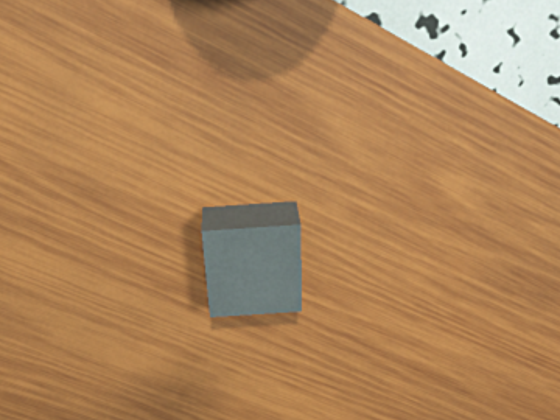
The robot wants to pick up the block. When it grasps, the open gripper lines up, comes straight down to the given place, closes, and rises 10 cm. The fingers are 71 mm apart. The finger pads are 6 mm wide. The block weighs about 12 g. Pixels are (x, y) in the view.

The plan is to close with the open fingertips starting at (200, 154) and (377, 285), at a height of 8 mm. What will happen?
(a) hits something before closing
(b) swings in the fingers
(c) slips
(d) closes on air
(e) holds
c
